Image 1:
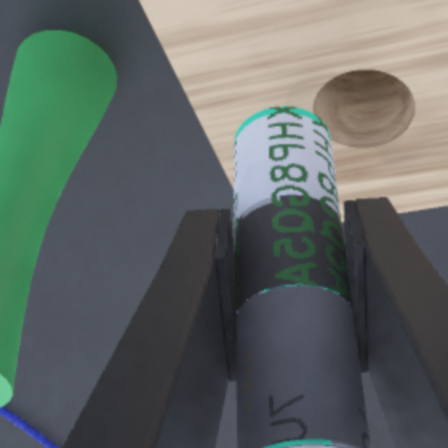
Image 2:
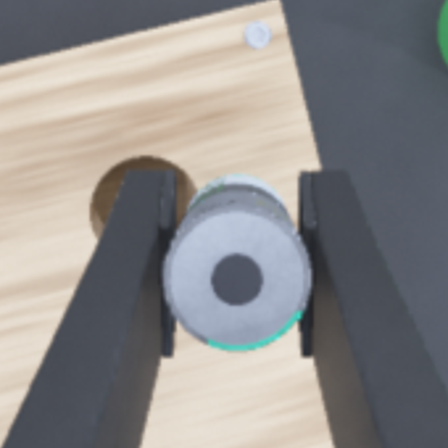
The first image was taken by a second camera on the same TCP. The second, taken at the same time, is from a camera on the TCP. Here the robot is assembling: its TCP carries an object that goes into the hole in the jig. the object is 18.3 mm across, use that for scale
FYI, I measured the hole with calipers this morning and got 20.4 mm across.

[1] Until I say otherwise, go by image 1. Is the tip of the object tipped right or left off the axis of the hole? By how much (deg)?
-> 6° left

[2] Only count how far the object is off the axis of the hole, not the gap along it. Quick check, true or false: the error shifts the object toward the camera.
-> True

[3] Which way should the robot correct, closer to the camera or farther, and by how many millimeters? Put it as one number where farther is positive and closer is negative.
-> +1.3 mm

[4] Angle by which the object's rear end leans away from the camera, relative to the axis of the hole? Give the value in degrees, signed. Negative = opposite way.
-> 0
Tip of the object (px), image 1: [282, 141]
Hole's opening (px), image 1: [363, 110]
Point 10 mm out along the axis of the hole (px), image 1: [364, 145]
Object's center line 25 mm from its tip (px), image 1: [289, 243]
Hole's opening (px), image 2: [145, 211]
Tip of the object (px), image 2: [237, 226]
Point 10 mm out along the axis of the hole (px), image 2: [147, 217]
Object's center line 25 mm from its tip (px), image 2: [237, 242]
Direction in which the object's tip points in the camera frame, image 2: [0.00, -0.03, 1.00]
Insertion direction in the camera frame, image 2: [-0.10, -0.03, 0.99]
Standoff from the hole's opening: 10.9 mm
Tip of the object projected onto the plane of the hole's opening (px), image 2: [231, 220]
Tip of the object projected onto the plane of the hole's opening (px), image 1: [285, 104]
